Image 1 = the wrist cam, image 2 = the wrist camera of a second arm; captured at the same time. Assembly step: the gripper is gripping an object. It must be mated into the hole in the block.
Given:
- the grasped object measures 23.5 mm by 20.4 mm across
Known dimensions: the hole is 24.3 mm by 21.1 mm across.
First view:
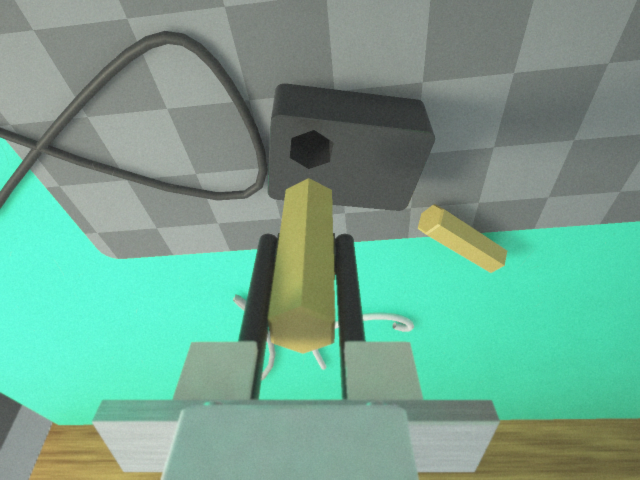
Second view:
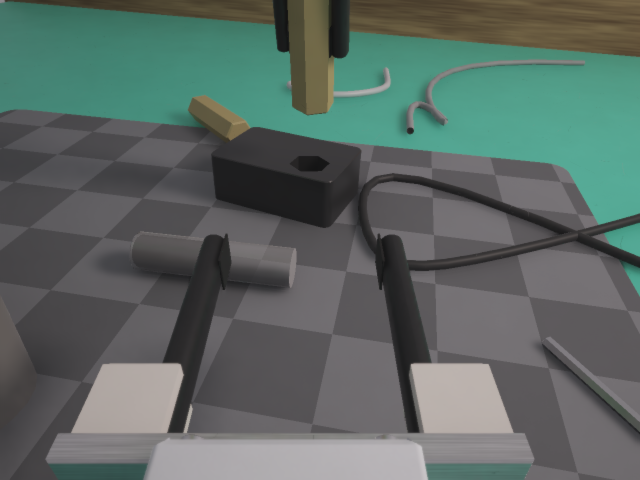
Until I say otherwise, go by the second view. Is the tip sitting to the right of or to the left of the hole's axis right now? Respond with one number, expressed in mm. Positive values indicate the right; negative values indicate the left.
1.1
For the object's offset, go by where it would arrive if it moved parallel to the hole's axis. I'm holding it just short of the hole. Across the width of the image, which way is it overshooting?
To the right.
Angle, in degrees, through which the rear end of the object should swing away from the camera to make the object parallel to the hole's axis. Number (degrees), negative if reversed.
9
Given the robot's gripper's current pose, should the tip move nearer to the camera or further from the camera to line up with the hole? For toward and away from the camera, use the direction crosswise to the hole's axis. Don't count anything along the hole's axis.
Nearer
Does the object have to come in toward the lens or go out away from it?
in
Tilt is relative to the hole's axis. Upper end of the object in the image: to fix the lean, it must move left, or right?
right
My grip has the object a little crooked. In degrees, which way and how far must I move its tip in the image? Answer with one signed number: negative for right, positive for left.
2°
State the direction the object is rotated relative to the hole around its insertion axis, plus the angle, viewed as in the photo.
counterclockwise, 7°
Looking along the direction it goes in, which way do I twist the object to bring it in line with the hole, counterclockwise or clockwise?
Twist it 7° clockwise.
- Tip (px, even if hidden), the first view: (309, 199)
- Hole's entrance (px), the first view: (311, 150)
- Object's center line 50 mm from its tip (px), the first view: (305, 277)
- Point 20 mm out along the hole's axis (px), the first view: (310, 176)
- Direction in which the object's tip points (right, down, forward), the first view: [0.01, -0.64, 0.77]
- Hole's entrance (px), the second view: (309, 163)
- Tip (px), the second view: (313, 106)
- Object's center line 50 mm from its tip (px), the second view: (311, 12)
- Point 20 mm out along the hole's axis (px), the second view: (310, 131)
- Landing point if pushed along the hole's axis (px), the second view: (311, 162)
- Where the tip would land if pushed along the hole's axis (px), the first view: (310, 153)
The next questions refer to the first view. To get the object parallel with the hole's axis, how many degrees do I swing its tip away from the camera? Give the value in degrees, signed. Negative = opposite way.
-9
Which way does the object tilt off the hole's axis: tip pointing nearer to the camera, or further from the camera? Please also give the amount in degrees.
Further, 9°
